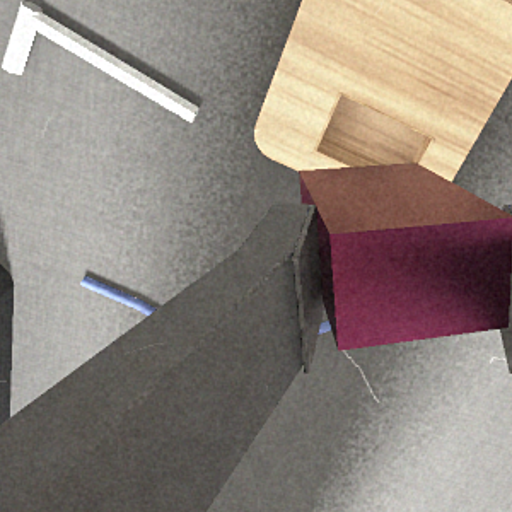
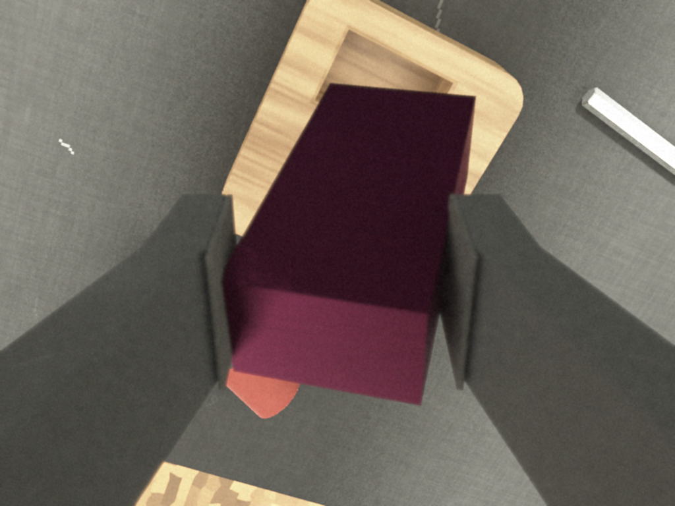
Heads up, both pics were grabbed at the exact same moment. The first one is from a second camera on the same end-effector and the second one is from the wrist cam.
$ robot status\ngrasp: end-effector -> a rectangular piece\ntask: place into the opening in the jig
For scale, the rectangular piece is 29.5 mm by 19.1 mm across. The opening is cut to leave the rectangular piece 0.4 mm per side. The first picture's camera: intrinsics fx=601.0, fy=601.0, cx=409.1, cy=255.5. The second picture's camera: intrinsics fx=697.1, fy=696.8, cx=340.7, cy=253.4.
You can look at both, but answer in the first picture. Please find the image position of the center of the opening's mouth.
[373, 146]

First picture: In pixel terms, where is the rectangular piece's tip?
[360, 204]

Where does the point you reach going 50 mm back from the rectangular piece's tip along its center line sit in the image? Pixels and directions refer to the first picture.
[409, 262]

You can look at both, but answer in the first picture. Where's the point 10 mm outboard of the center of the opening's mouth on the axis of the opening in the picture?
[371, 158]

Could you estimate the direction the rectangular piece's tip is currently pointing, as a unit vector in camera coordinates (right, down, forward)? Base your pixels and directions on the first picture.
[-0.25, -0.29, 0.93]

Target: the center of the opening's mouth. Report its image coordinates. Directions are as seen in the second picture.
[384, 92]

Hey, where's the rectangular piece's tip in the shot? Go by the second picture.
[400, 131]

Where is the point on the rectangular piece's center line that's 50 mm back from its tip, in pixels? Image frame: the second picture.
[341, 291]

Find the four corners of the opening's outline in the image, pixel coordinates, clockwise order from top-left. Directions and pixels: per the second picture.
[348, 29], [454, 83], [416, 150], [314, 101]

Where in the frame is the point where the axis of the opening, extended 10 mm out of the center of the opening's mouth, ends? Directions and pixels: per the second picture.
[387, 102]

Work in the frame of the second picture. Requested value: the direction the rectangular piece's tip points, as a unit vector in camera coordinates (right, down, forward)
[0.25, -0.63, 0.74]

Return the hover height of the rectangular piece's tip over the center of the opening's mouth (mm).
38 mm

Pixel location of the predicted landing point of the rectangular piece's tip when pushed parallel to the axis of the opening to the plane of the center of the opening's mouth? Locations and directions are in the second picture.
[385, 89]

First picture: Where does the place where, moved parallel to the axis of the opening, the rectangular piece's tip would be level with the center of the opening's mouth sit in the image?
[372, 149]

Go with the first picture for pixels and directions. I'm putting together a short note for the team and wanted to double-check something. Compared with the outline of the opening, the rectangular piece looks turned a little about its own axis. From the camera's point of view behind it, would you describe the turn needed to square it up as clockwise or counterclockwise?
Clockwise

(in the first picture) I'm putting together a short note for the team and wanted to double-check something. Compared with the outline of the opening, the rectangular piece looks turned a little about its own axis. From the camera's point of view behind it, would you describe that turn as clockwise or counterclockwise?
Counterclockwise

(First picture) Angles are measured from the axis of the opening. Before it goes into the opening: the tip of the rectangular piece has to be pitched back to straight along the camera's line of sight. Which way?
Toward the lens

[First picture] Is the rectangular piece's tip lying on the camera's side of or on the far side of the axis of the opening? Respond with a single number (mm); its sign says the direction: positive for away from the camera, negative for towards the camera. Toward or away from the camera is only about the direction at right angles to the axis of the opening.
1

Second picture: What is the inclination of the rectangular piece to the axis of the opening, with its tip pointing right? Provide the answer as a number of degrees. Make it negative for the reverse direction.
15

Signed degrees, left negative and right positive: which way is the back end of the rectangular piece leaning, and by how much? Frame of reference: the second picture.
-15°
